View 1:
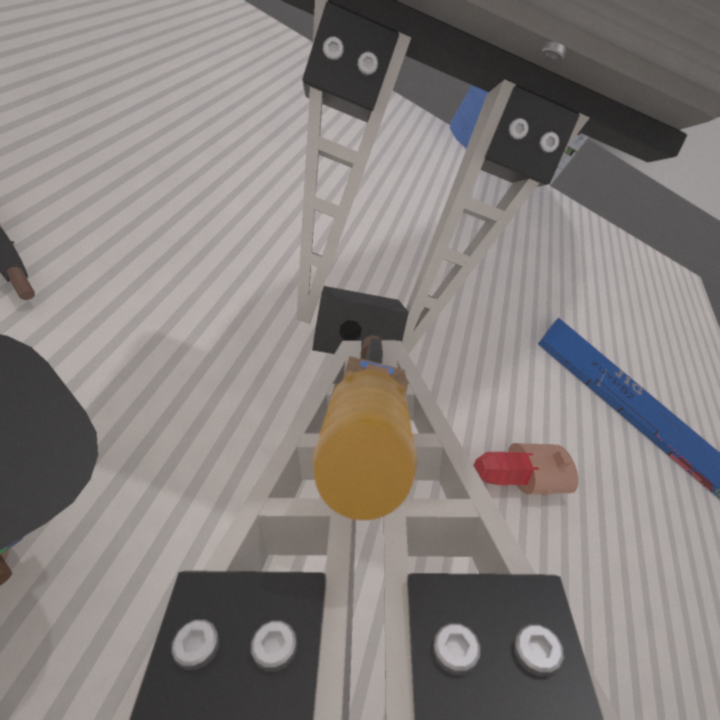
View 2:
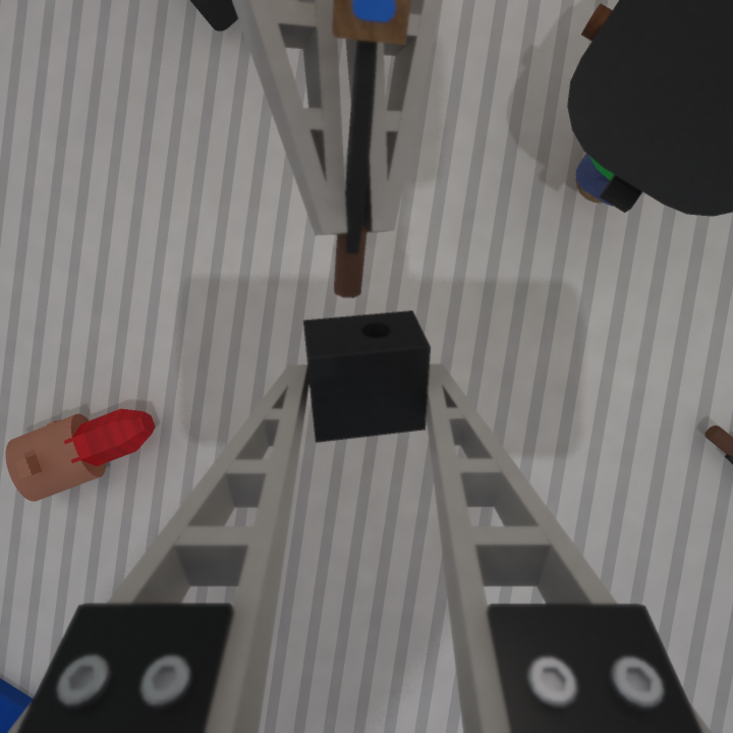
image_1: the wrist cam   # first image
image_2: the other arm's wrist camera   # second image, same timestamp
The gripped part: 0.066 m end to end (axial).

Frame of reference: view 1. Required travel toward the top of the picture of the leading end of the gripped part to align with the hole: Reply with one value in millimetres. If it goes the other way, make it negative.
1.6

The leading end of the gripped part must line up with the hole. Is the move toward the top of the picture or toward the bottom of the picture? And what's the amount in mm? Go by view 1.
up, 1.6 mm

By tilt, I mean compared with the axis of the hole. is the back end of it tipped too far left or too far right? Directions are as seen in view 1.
left

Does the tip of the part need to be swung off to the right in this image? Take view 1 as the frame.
No.

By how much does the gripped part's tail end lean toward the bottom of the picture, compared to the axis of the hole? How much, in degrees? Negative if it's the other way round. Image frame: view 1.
-3.4

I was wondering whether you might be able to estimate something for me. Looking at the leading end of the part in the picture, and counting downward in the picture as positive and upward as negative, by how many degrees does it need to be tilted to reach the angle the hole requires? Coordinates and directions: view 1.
-3.4°

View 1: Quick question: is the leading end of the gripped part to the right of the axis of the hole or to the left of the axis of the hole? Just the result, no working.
right

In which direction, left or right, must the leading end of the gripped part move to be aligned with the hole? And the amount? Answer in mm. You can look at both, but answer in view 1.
left, 4.7 mm

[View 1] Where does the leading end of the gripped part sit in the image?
(372, 345)

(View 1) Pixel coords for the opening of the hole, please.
(350, 331)

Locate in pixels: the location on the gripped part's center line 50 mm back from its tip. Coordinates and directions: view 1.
(367, 419)

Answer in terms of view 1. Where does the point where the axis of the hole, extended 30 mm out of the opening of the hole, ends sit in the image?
(356, 367)

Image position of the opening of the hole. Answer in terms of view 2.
(376, 330)

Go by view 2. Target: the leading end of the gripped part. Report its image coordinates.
(347, 291)

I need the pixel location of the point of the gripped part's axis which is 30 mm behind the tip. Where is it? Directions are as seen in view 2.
(362, 97)

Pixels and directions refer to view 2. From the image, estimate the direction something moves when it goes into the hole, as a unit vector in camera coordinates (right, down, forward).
[0.02, 0.83, 0.56]

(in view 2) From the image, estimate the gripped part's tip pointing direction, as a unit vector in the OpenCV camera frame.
[-0.09, 0.81, 0.58]

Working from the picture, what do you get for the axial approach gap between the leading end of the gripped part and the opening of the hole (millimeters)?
7.8 mm

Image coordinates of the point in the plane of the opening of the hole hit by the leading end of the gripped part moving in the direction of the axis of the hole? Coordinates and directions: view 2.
(348, 331)

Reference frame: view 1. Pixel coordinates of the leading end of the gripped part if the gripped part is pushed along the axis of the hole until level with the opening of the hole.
(370, 337)

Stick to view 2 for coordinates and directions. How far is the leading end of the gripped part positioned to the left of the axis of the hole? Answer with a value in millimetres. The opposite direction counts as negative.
5.0

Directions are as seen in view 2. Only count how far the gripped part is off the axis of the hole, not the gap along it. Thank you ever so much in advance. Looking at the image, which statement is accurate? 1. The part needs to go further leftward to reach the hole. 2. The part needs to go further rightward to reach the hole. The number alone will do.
2

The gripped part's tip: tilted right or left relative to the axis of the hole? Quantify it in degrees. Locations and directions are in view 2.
left, 6.2 degrees
